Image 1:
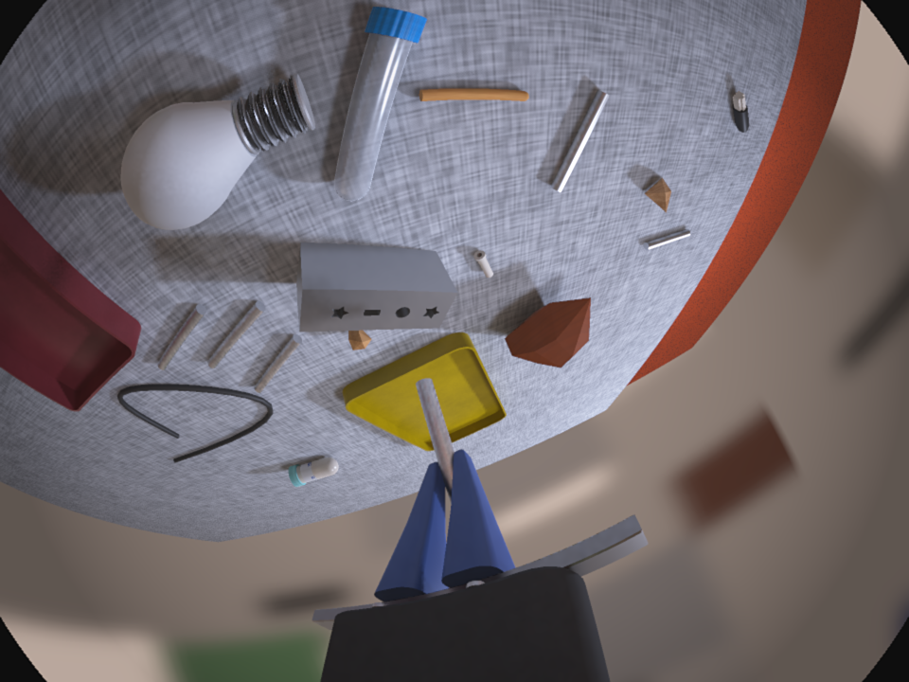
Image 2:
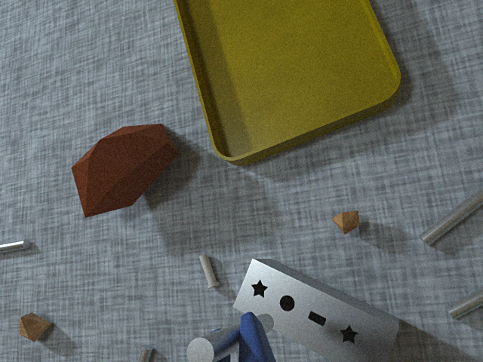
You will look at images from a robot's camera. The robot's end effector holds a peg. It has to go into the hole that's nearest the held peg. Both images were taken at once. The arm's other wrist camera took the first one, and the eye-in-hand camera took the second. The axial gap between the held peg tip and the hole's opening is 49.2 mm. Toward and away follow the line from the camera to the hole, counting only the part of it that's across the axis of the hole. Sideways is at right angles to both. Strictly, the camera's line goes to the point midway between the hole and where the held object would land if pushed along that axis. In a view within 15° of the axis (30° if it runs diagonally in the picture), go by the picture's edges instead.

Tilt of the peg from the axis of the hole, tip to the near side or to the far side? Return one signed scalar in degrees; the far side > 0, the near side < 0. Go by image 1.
-2

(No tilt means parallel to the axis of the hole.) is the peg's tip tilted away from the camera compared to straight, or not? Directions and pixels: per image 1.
no

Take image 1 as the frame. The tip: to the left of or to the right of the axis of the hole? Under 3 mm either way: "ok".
ok

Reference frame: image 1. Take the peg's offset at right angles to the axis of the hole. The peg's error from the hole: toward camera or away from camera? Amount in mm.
Toward camera, 4.0 mm.

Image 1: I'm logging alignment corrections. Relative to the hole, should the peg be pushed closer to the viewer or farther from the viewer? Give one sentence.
It should be pushed farther from the viewer.

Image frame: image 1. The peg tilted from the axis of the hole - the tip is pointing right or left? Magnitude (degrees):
4 degrees right

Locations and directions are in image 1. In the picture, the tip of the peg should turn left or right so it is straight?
left
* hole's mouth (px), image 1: (402, 312)
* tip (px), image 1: (423, 382)
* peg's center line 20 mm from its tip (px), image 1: (434, 420)
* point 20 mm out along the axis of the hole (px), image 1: (412, 339)
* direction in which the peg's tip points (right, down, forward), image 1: [-0.29, -0.81, 0.51]
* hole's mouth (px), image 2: (287, 303)
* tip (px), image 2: (265, 322)
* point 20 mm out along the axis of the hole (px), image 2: (277, 307)
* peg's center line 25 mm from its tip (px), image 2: (249, 330)
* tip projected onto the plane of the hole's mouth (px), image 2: (291, 310)
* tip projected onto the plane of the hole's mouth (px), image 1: (397, 309)
